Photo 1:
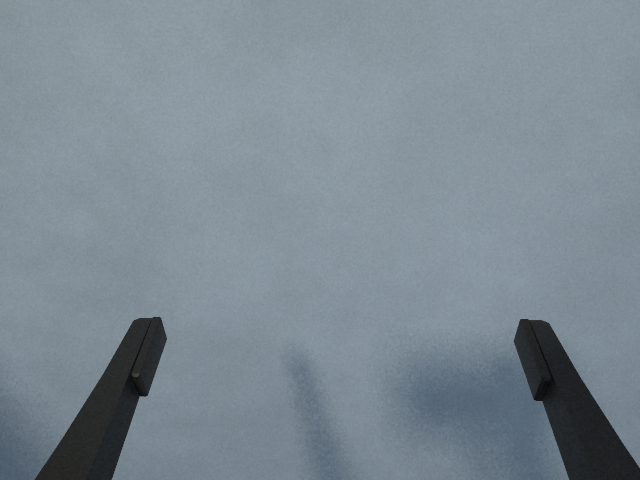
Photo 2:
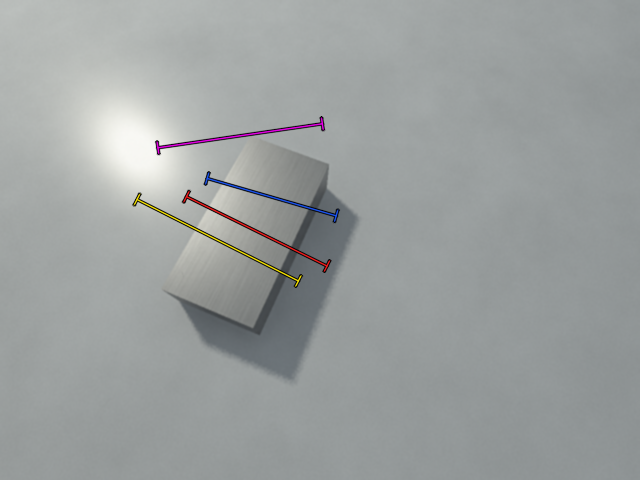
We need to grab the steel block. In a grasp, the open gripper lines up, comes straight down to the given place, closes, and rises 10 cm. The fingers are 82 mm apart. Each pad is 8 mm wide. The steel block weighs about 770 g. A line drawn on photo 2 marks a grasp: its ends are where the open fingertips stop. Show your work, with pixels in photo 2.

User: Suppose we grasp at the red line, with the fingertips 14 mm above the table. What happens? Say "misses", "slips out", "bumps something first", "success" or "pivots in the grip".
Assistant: Open fingertips: (186, 196) and (326, 265)
Way in: clear.
The fingers overlap it by 10 mm from their tips.
Width at the pads: 45 mm
Once gripped, the pads press on it about 5° from head-on.
Weight: about 770 g
Center of mass: (255, 231), 1 mm horizontally from the middle of where it's gripped
The pads can hold that.
Answer: success
